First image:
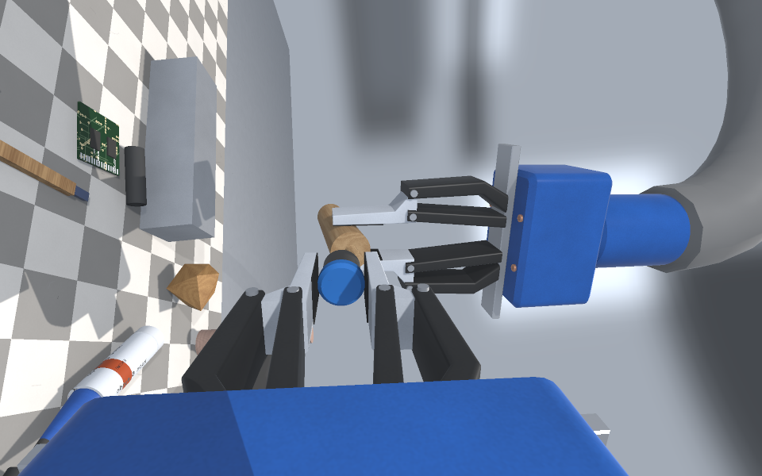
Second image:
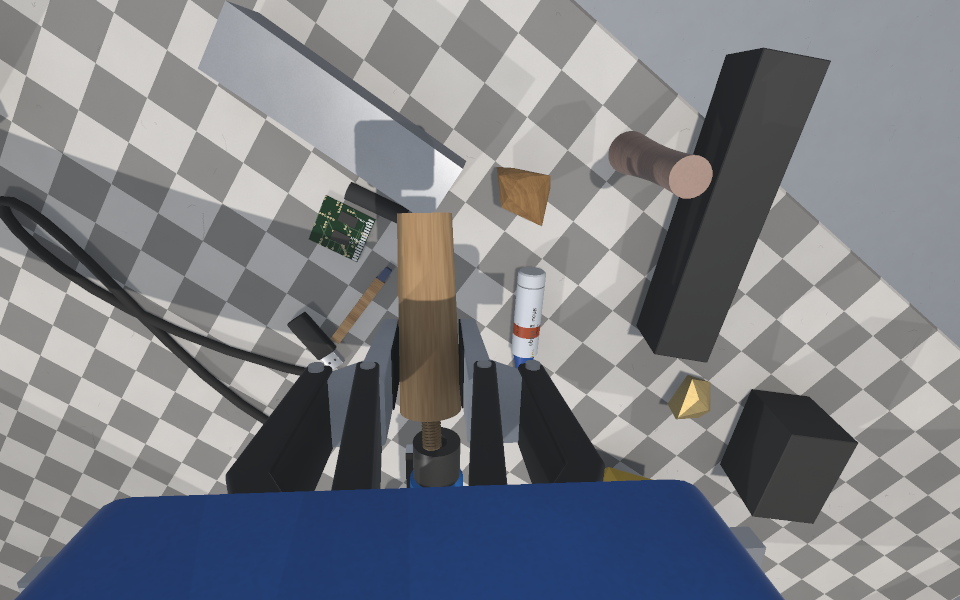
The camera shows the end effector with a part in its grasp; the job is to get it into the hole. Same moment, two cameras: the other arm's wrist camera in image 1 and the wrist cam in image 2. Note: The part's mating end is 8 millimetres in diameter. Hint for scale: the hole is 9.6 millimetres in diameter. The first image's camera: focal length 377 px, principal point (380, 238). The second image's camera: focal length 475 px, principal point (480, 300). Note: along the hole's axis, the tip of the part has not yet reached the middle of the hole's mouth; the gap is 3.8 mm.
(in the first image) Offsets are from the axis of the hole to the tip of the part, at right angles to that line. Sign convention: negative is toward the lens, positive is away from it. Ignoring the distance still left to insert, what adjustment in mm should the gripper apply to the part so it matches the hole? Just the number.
1.8
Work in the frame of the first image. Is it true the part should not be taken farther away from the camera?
No
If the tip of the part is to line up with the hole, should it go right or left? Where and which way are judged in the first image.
left
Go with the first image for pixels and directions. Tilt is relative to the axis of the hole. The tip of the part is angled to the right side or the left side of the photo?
It is angled to the right side.
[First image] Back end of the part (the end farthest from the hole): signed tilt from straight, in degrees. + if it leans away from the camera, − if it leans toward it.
-2°
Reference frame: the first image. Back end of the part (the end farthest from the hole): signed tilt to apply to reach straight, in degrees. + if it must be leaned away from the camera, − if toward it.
2°
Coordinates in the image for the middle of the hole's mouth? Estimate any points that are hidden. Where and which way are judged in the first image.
(341, 267)
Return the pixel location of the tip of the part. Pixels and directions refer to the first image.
(356, 261)
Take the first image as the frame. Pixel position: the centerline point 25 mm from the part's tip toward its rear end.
(347, 246)
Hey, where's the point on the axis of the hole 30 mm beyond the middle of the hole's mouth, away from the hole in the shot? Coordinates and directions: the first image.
(342, 249)
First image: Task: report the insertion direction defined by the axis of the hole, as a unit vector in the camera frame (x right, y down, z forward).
[0.09, 0.30, -0.95]
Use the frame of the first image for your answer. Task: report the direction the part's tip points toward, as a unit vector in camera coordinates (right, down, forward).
[0.28, 0.32, -0.91]
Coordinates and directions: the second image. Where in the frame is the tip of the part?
(432, 446)
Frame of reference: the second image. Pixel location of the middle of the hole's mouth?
(436, 441)
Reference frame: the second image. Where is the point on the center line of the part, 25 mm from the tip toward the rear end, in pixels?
(430, 388)
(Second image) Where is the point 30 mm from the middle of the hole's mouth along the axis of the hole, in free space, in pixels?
(436, 380)
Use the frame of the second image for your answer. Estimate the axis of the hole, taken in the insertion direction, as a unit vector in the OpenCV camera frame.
[-0.03, 0.94, 0.35]
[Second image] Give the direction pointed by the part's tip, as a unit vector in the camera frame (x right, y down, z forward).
[0.01, 0.99, 0.17]
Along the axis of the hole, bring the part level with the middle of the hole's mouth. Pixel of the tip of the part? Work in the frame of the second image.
(432, 454)
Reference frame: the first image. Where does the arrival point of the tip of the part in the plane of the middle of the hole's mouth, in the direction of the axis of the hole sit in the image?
(356, 263)
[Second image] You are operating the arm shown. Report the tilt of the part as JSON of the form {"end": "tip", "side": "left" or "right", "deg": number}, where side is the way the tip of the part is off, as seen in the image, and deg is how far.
{"end": "tip", "side": "right", "deg": 2}
